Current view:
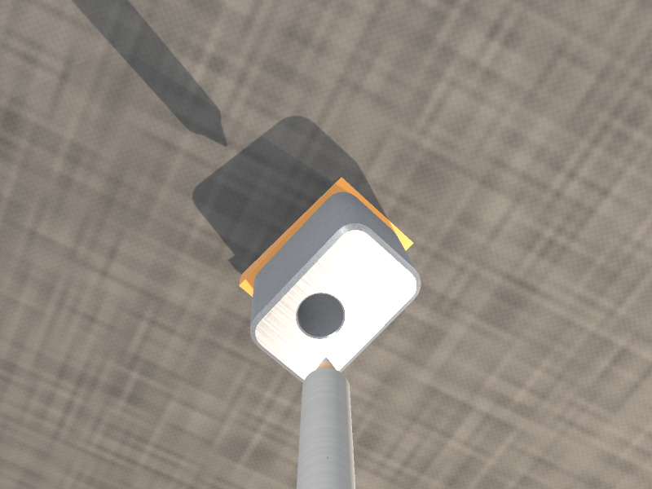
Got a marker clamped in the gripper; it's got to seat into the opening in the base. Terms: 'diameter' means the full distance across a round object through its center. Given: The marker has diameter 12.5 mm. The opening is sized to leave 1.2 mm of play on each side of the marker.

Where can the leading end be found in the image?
[325, 359]

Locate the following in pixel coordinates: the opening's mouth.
[320, 316]

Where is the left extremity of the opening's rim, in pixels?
[297, 319]

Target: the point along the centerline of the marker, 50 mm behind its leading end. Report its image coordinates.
[325, 466]

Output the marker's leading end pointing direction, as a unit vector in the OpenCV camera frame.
[0.00, -0.33, 0.95]

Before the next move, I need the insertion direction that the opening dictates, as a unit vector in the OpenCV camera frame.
[-0.06, -0.28, 0.96]

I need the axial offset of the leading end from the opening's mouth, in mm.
28.0 mm

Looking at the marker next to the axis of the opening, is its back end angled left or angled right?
Left

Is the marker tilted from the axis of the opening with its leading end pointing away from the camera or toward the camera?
Toward

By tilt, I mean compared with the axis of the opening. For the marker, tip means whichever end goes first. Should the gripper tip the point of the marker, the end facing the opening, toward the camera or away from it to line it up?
Away from it

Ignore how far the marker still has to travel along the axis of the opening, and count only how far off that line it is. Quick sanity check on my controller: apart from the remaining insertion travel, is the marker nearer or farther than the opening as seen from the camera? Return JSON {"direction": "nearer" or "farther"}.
{"direction": "farther"}

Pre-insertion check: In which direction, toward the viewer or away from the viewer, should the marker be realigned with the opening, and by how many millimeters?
Toward the viewer, 2.1 mm
